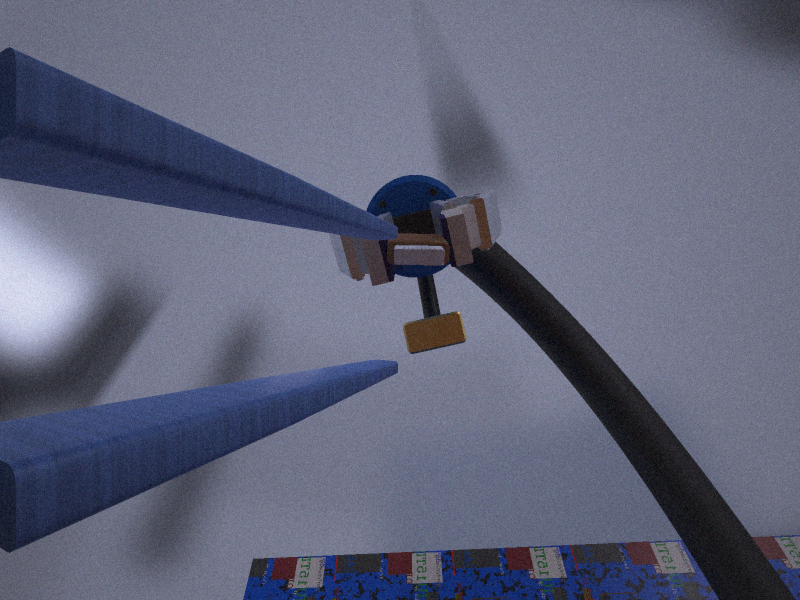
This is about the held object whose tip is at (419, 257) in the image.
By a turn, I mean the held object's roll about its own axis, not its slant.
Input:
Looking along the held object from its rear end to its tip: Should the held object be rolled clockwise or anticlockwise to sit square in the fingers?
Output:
Clockwise
